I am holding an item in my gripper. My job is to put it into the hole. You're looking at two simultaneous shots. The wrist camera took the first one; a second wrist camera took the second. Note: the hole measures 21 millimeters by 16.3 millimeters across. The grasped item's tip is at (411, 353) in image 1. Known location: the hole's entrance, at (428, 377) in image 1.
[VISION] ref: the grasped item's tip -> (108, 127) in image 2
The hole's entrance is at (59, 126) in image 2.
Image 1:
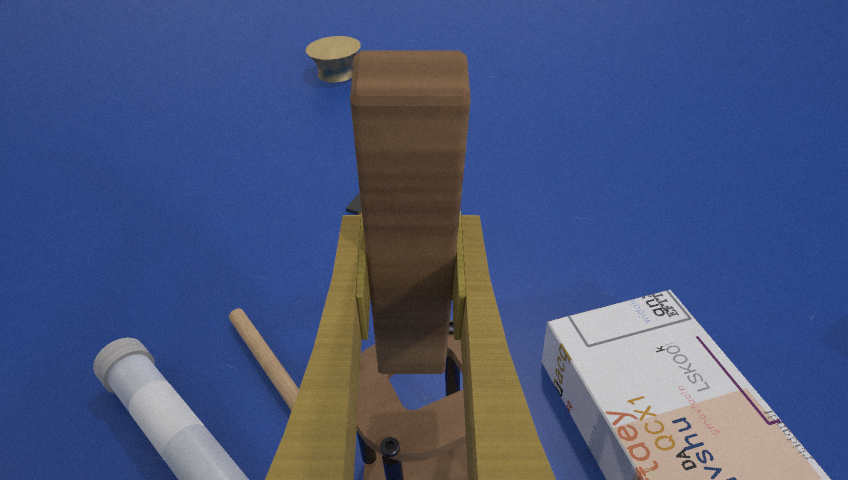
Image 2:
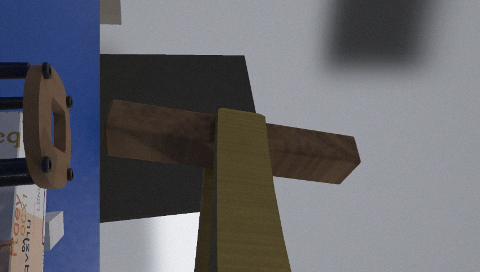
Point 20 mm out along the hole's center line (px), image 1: (425, 331)
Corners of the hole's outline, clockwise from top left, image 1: (383, 370), (448, 343), (474, 384), (406, 413)
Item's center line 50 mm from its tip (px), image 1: (411, 237)
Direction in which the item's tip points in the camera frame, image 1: [0.00, 0.61, 0.79]
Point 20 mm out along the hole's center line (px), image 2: (119, 124)
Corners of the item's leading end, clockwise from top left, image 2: (110, 101), (112, 129), (105, 152), (103, 125)
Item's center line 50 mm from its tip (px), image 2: (249, 147)
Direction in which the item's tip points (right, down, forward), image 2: [-0.97, -0.14, -0.18]
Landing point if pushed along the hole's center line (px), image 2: (55, 129)
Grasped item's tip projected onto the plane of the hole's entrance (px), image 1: (414, 390)
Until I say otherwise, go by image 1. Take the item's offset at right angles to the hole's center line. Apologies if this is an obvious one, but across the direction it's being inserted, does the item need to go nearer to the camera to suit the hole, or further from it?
further
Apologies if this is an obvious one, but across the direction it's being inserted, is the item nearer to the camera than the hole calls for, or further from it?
nearer
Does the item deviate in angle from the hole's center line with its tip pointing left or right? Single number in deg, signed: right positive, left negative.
-2
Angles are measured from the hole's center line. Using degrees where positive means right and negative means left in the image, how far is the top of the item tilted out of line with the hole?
2°
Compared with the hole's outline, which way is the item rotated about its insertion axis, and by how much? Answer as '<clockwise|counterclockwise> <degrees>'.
clockwise 25
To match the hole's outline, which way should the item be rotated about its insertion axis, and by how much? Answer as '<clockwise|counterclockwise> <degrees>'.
counterclockwise 25
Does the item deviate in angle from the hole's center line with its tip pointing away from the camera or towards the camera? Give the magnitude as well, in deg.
Away, 12°
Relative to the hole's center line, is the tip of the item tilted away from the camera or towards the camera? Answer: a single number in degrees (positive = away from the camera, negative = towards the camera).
12
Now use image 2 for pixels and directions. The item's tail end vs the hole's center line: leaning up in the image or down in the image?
Down
